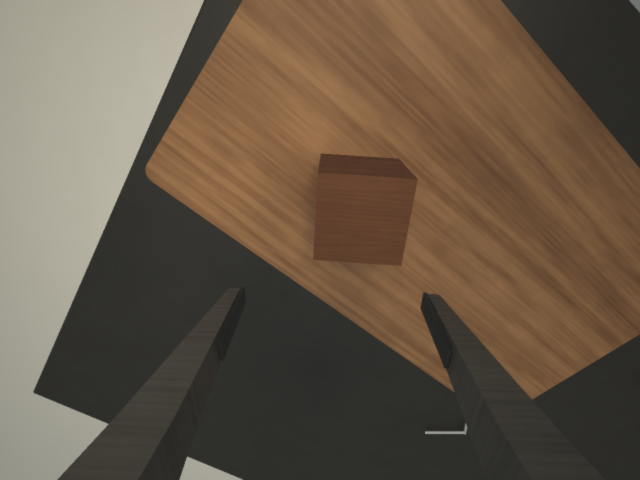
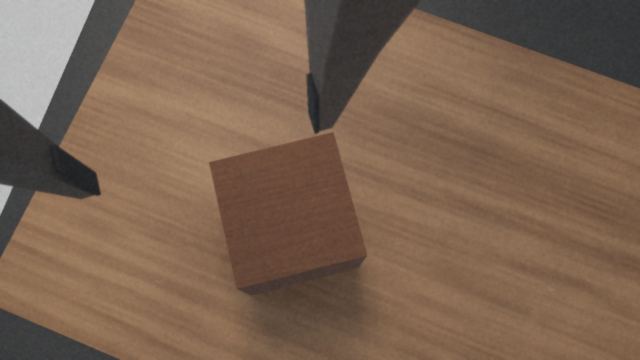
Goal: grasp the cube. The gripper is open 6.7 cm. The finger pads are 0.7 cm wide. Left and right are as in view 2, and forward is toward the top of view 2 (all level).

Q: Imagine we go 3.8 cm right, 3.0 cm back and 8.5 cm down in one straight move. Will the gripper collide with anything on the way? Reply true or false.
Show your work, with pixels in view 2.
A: Path of the gripper's tip: (206, 153) to (325, 273)
Height above the table: 14.9 cm to 6.5 cm
Nothing is in the way.
Answer: false
